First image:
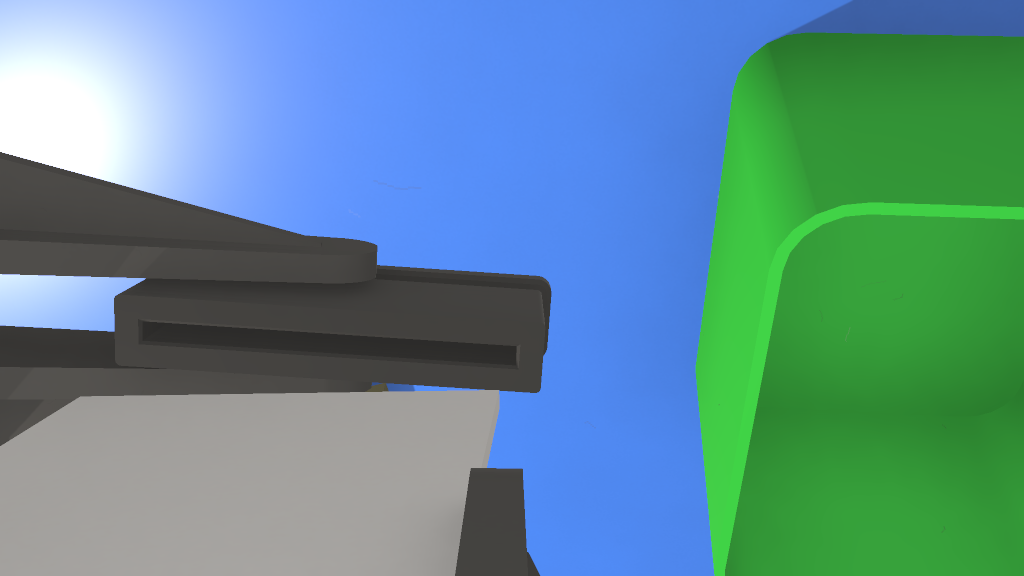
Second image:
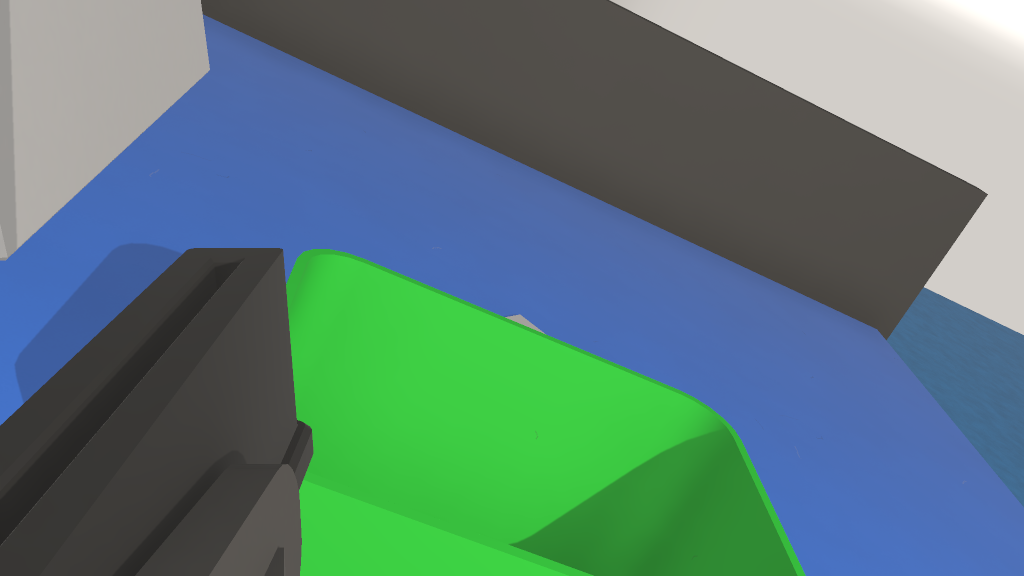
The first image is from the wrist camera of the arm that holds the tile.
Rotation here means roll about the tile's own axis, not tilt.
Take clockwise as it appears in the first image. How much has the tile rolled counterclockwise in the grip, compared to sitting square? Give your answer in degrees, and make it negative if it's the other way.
2.7

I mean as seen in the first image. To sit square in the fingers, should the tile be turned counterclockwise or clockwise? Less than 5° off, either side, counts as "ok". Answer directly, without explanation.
ok

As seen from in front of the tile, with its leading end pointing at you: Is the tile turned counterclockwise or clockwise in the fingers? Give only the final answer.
clockwise

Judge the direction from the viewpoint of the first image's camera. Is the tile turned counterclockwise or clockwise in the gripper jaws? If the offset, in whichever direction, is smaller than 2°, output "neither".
counterclockwise
